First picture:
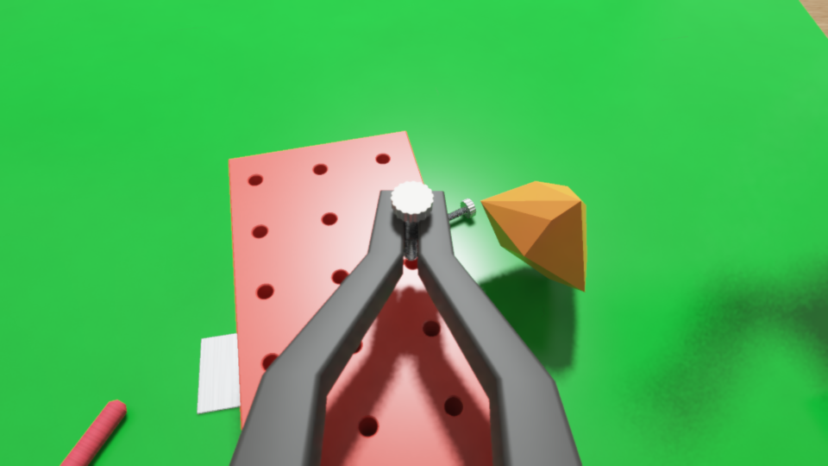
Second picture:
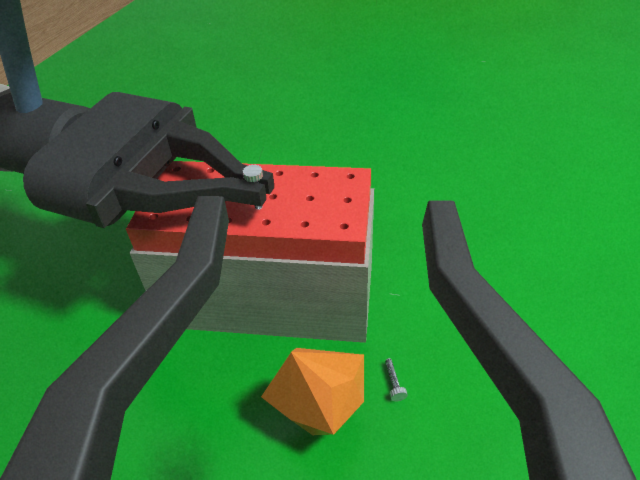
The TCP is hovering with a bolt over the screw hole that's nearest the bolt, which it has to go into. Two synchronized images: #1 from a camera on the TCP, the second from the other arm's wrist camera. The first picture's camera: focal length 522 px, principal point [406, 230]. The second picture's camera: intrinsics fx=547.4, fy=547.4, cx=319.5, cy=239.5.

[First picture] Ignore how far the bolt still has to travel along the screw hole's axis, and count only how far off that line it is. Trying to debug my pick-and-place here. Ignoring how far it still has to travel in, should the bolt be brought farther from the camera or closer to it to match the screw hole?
Farther

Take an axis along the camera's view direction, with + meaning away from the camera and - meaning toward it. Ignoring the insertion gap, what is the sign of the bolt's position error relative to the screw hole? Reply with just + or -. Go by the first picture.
-

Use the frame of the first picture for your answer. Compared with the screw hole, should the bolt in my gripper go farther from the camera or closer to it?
It should go farther from the camera.
